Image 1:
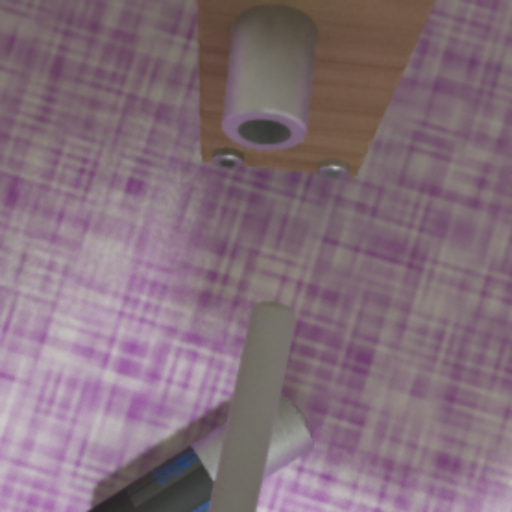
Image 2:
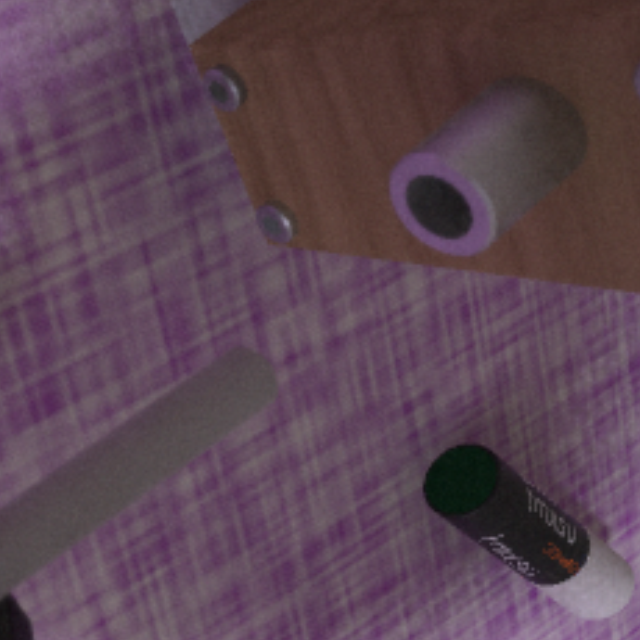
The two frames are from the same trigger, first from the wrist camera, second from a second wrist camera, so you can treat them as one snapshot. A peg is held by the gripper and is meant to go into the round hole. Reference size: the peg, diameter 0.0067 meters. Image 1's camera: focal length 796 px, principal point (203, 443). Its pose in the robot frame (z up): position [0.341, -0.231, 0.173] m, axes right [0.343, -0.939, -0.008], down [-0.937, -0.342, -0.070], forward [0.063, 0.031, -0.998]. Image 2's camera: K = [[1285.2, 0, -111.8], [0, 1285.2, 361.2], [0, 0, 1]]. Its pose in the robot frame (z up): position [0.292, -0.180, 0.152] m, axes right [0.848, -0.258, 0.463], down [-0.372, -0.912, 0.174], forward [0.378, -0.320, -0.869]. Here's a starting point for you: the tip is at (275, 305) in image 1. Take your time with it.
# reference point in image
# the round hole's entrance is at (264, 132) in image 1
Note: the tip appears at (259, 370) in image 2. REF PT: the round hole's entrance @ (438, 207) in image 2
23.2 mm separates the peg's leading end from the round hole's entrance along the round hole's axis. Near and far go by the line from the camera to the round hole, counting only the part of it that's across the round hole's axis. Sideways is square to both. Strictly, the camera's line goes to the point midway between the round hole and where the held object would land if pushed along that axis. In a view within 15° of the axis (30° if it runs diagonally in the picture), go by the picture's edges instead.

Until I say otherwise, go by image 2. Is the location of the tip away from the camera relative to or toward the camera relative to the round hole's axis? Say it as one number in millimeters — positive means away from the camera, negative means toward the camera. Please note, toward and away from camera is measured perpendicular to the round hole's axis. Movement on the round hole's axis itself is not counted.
6.4
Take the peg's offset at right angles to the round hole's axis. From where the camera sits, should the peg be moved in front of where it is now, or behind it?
in front
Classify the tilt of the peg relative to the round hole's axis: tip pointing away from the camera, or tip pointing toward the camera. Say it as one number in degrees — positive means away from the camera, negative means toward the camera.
3
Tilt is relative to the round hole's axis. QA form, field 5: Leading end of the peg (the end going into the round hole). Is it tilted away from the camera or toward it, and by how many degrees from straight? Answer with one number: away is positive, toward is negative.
3°
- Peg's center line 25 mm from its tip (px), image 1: (239, 475)
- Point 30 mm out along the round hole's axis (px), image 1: (241, 342)
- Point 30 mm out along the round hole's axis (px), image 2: (230, 385)
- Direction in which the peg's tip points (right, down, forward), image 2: [0.80, -0.50, 0.33]
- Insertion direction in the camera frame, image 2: [0.76, -0.58, 0.29]
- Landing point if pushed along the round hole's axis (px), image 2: (411, 239)
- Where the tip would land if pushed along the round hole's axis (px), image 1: (291, 150)
